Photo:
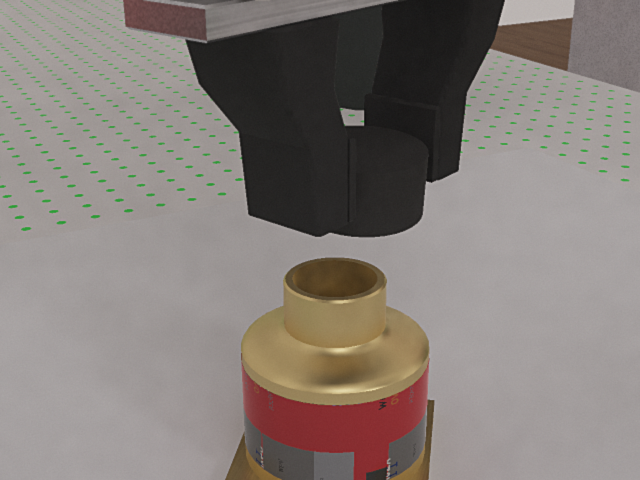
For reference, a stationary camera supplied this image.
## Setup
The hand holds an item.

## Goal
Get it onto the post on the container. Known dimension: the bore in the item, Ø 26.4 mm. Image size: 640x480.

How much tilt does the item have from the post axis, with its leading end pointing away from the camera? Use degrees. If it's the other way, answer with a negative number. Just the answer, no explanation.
4

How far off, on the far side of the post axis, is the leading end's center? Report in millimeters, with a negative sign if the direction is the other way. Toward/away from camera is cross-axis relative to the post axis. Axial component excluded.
-3.5

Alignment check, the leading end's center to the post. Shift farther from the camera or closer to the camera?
Farther

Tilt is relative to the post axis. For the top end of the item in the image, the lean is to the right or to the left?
right

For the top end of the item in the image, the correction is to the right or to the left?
left

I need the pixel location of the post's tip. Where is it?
[335, 277]

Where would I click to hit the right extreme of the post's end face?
[384, 278]

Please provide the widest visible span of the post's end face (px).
99

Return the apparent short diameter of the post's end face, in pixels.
43

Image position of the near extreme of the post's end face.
[334, 300]

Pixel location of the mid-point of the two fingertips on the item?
[359, 191]

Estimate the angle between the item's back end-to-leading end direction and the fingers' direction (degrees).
5

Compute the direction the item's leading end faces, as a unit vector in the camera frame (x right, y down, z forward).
[-0.03, 0.89, 0.46]

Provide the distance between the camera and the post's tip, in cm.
22.2 cm

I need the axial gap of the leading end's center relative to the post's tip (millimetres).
19.2

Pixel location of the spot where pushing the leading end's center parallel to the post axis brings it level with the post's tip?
[358, 284]
